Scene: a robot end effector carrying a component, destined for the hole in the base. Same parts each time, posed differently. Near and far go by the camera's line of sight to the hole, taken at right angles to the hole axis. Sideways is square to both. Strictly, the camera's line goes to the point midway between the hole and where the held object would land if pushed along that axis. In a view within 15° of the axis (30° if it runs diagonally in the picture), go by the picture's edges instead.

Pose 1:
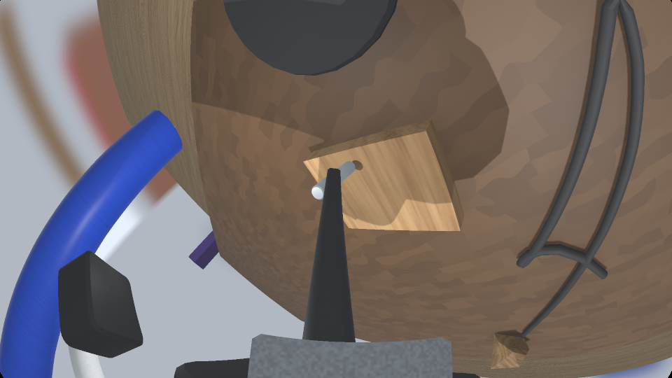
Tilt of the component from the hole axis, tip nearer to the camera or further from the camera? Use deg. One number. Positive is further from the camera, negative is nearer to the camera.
19
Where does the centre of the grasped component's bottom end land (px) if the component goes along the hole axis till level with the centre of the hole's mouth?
(354, 161)
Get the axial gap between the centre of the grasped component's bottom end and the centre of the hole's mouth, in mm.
4.5

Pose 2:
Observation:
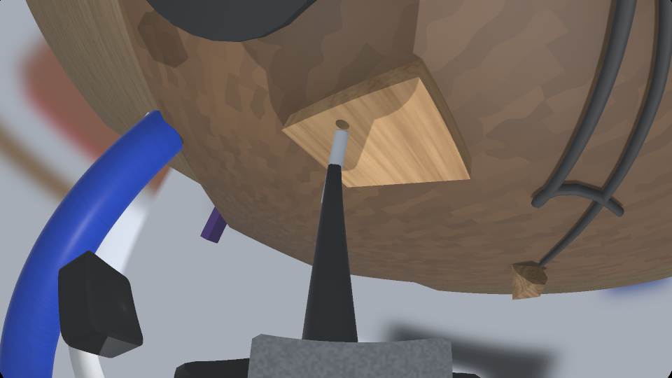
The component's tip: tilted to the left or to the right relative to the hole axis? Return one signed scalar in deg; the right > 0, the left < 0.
-13
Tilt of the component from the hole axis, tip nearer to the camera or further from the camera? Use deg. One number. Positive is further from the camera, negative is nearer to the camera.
-22
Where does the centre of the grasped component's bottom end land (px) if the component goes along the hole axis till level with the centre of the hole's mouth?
(344, 125)
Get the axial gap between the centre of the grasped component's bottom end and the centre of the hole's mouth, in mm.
3.5

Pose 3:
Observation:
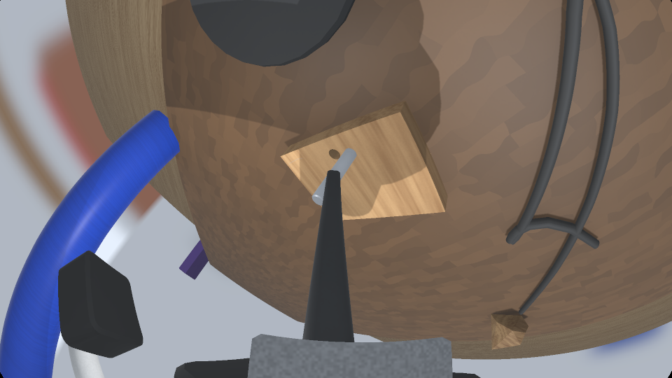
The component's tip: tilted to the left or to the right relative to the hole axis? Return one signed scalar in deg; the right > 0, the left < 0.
2
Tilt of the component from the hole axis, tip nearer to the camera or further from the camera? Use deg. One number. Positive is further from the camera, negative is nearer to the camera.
-2
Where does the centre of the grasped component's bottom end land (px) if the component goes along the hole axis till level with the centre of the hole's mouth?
(351, 151)
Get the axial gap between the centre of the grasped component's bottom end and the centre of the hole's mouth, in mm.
0.9

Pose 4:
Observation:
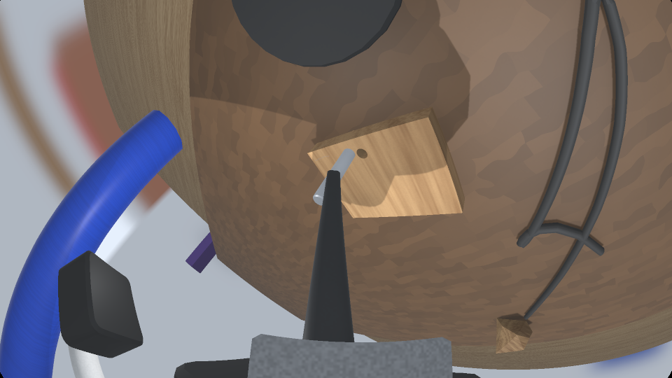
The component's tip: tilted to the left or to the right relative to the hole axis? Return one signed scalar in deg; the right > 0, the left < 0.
-3
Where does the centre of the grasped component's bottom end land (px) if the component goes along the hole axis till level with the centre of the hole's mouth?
(359, 140)
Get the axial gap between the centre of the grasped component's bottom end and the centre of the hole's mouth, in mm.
11.9

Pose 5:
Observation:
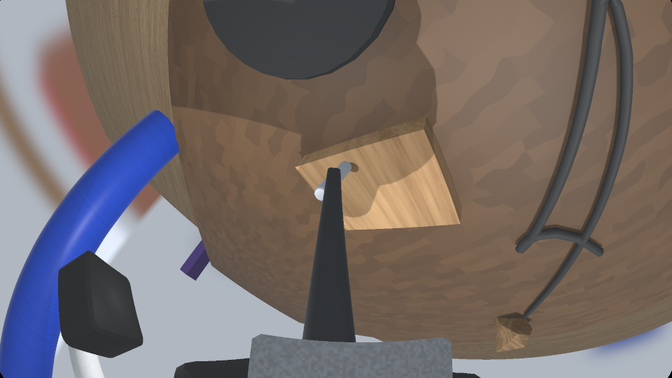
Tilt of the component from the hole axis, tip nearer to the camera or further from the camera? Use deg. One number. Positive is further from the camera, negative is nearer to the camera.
21
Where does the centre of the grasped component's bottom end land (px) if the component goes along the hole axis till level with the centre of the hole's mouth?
(346, 165)
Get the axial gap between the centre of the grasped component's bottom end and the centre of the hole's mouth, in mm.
1.1

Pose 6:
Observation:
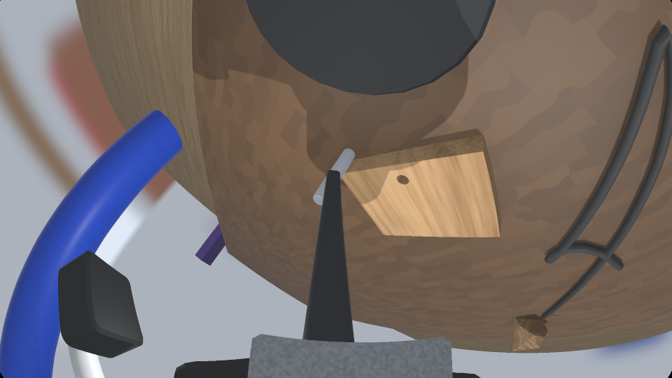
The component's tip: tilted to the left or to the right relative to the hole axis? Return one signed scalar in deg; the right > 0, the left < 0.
-2
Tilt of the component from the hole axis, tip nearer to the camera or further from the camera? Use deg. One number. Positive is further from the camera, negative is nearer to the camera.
5
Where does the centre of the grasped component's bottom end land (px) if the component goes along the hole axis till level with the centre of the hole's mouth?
(352, 149)
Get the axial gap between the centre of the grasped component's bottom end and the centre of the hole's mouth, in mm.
3.1

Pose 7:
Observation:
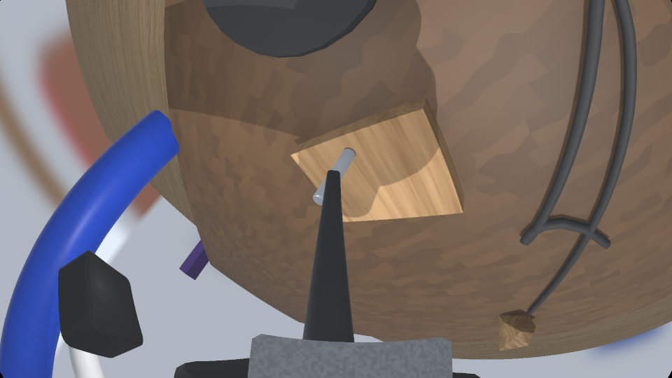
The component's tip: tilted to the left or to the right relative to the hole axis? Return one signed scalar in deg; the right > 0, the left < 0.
0
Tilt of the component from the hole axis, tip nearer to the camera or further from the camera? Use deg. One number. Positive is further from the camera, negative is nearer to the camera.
0
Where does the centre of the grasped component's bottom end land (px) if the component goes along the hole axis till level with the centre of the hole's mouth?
(349, 152)
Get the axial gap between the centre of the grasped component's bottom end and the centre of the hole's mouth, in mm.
0.1

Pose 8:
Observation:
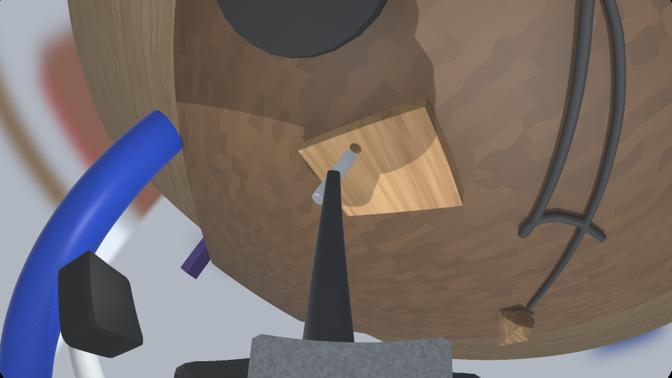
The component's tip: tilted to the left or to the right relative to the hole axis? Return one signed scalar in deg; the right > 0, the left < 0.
3
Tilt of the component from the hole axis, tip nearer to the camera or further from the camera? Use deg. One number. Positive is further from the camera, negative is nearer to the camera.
2
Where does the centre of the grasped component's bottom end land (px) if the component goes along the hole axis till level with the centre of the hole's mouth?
(356, 146)
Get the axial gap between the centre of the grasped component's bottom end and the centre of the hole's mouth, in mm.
7.9
